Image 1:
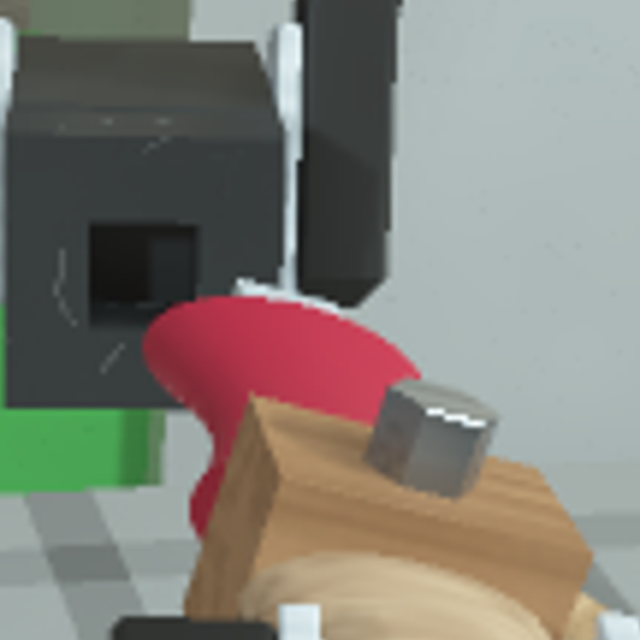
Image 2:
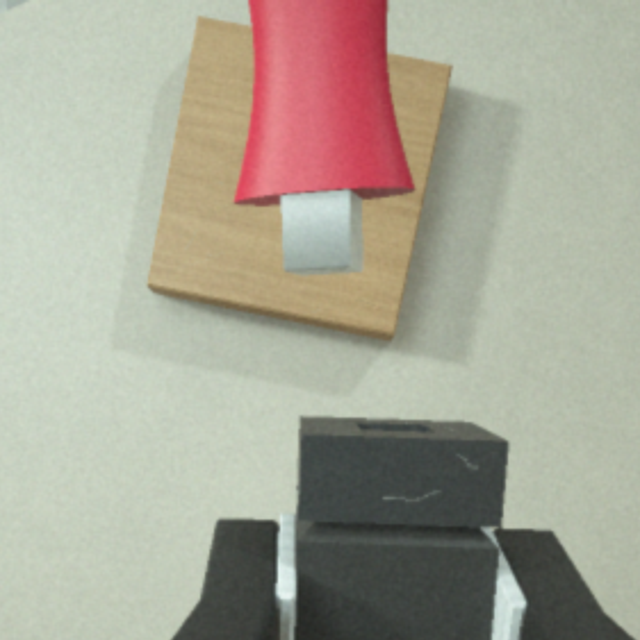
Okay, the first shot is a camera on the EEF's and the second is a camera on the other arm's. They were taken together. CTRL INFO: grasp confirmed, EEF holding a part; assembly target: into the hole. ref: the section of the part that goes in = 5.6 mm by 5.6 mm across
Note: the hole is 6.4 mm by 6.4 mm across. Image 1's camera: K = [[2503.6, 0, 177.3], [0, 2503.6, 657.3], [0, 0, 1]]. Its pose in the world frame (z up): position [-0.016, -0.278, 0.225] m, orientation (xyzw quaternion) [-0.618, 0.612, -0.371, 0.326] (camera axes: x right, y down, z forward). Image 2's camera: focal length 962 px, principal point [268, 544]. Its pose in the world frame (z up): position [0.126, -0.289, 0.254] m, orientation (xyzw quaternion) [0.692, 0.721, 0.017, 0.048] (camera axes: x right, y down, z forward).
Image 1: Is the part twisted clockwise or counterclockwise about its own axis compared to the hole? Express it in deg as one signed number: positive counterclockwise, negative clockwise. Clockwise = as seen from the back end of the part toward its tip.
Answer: -15
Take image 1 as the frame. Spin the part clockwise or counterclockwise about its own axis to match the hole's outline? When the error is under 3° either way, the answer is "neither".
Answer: Counterclockwise
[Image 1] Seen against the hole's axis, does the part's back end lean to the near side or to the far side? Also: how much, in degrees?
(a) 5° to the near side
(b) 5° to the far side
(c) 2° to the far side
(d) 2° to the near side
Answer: c
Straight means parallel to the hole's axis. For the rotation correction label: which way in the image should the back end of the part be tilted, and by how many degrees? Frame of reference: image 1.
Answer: Left, 4°
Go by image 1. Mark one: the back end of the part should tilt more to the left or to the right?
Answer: left
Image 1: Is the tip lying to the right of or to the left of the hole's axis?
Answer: Right
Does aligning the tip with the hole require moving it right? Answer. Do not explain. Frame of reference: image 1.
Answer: No
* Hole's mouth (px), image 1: [143, 276]
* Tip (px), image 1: [271, 338]
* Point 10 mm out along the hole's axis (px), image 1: [146, 323]
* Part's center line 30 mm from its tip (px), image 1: [361, 544]
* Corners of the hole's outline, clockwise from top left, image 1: [89, 221], [199, 224], [195, 329], [88, 327]
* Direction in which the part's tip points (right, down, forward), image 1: [-0.10, -0.41, 0.90]
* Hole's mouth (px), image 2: [394, 427]
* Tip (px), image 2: [324, 272]
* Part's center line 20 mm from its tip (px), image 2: [318, 16]
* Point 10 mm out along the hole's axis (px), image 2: [401, 310]
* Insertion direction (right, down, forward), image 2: [-0.03, 0.97, 0.22]
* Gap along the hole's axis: 13 mm
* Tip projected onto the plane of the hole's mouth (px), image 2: [317, 424]
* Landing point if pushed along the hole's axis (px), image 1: [256, 276]
